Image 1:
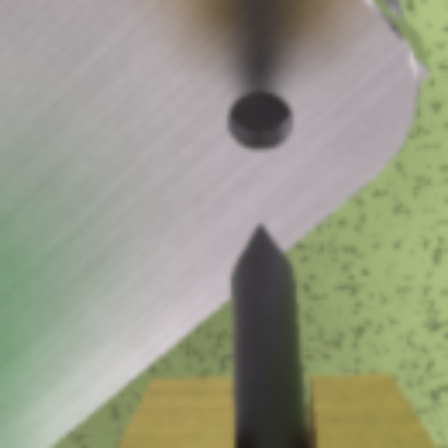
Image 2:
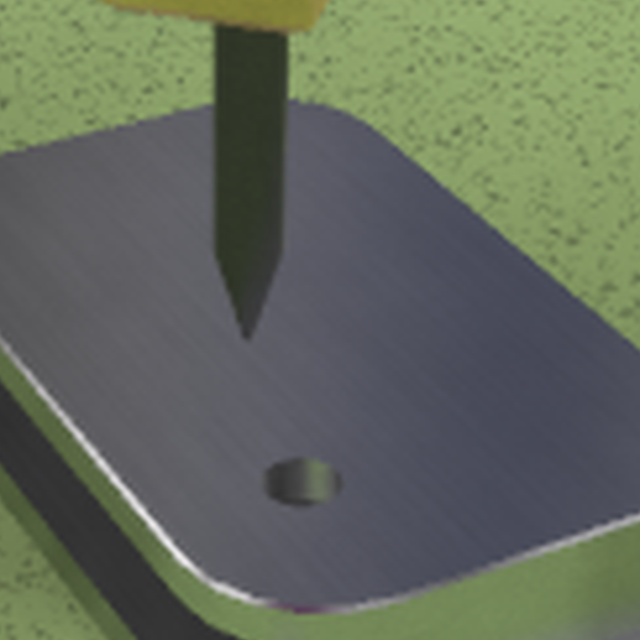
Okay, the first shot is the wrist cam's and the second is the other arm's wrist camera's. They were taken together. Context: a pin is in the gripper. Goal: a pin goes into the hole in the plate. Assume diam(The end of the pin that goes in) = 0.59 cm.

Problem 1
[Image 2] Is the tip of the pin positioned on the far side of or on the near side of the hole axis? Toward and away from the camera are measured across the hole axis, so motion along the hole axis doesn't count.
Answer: far side
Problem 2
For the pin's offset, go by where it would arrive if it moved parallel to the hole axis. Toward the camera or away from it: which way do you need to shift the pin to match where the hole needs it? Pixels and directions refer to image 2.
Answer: Toward
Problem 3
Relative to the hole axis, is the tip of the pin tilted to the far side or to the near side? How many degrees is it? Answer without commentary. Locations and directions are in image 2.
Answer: far side, 1°
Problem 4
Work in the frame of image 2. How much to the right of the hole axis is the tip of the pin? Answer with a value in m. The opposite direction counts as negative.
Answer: -0.005
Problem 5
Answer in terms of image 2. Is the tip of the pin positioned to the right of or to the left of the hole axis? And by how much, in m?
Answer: left, 0.005 m
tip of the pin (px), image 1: (260, 228)
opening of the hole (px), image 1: (260, 121)
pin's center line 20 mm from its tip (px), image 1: (266, 345)
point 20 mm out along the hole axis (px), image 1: (262, 217)
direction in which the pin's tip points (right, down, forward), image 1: [0.00, -0.52, 0.86]
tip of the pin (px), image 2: (247, 337)
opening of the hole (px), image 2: (301, 482)
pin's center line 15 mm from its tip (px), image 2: (249, 181)
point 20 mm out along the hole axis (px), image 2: (306, 282)
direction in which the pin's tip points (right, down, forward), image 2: [0.01, 0.89, 0.45]
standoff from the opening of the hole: 0.014 m
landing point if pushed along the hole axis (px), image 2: (245, 471)
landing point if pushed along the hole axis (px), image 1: (259, 162)
